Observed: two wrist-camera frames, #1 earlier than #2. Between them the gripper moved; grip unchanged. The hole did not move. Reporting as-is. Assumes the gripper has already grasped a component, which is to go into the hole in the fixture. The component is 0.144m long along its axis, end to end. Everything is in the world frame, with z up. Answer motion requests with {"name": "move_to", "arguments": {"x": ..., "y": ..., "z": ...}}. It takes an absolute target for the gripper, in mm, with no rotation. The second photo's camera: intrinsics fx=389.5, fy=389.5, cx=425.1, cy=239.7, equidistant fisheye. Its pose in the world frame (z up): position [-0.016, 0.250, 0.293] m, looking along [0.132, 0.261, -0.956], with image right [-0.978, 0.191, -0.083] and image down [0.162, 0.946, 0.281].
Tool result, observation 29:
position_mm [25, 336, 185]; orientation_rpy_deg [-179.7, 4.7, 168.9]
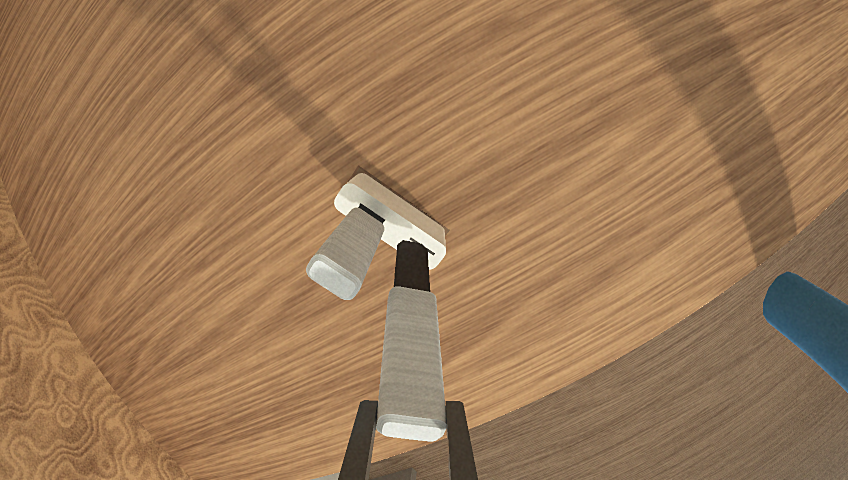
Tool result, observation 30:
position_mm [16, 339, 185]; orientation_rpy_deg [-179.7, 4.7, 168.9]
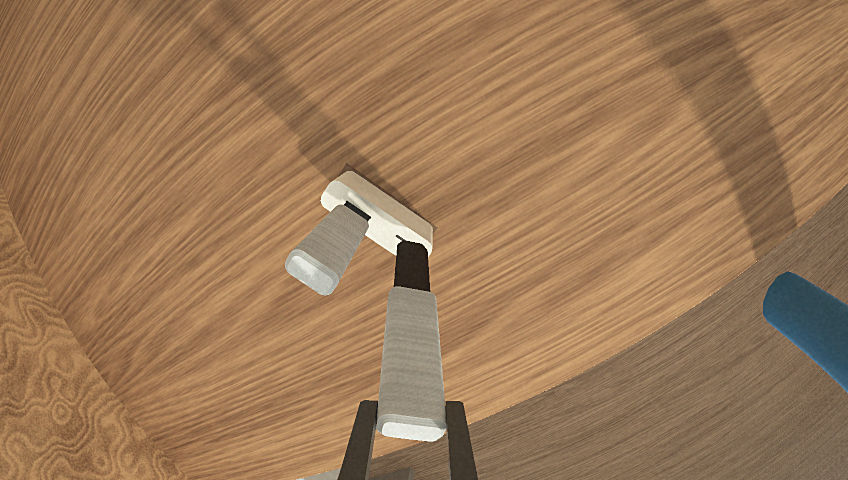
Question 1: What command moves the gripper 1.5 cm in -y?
{"name": "move_to", "arguments": {"x": 16, "y": 324, "z": 185}}

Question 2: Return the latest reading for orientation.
[-179.7, 4.7, 168.9]

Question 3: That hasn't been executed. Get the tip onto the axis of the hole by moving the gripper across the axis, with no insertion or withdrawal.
{"name": "move_to", "arguments": {"x": 20, "y": 343, "z": 185}}

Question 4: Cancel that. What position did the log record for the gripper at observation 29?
[25, 336, 185]
